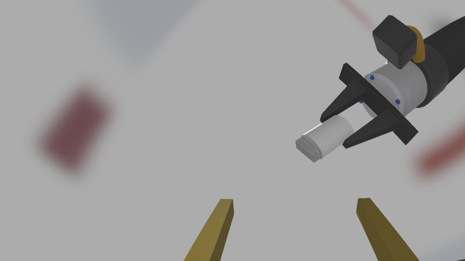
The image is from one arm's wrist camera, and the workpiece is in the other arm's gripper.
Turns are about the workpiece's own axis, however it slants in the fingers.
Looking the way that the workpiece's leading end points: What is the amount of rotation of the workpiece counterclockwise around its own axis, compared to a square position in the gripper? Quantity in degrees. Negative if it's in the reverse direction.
-20

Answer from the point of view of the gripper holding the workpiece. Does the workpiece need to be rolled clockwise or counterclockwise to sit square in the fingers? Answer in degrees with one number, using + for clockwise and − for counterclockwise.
-20

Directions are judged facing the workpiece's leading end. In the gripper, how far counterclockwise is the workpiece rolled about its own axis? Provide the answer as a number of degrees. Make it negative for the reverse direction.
20
